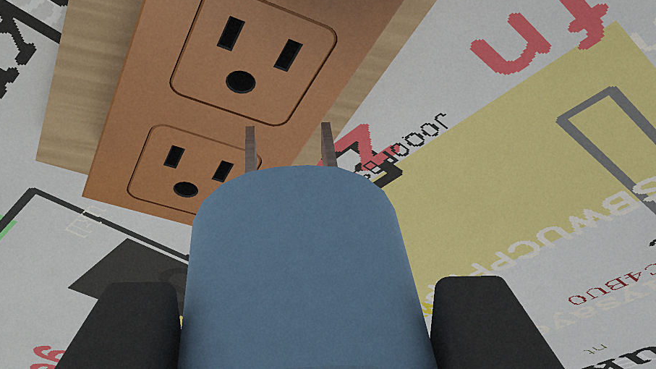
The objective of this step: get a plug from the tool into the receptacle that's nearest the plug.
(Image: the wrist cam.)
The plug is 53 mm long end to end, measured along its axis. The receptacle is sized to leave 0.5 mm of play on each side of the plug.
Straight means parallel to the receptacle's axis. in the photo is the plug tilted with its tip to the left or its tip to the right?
left
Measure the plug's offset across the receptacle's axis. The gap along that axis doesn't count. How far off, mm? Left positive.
-8.6 mm
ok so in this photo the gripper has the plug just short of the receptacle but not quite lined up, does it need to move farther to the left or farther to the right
farther to the left
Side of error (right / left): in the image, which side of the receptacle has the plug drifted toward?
Right
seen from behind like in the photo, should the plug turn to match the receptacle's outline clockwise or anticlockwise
clockwise
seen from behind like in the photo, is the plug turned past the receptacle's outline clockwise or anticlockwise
anticlockwise
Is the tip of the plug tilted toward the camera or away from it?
away
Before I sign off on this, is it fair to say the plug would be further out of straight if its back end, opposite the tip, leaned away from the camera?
No
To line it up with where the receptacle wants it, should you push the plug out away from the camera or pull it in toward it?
Push out
